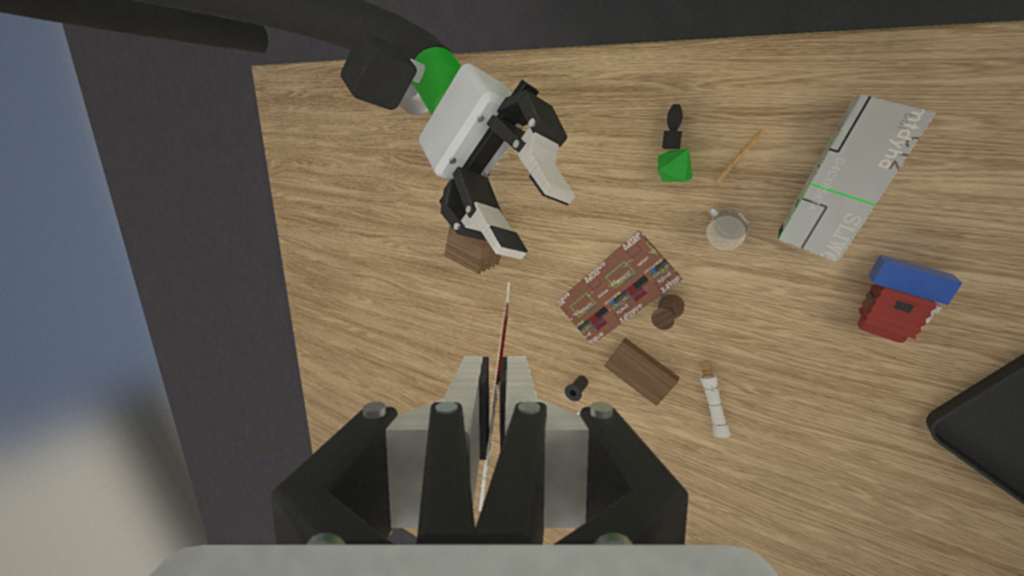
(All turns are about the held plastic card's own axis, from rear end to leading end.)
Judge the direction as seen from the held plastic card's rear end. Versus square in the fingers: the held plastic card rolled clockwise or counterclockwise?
Clockwise
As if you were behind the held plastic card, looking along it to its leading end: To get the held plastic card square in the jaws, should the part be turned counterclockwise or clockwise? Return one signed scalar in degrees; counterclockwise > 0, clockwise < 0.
8
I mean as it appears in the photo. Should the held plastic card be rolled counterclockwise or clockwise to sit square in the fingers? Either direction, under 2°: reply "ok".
Counterclockwise
